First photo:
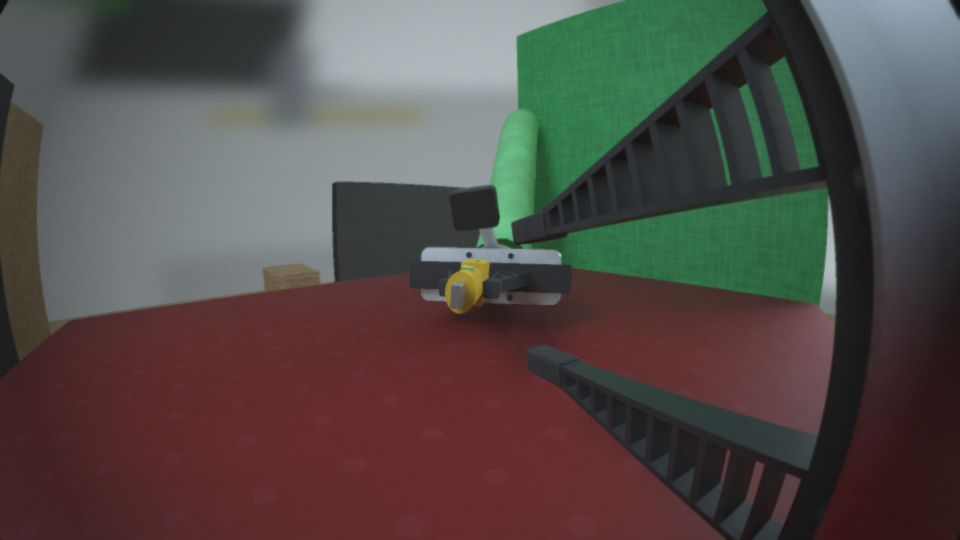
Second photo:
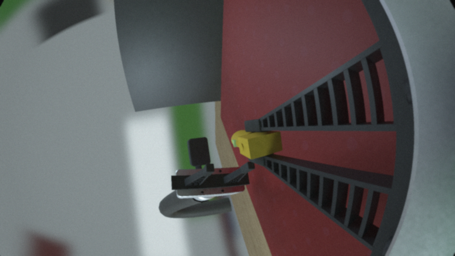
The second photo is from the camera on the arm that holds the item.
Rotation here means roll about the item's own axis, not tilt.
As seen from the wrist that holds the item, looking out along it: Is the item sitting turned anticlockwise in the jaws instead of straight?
Yes
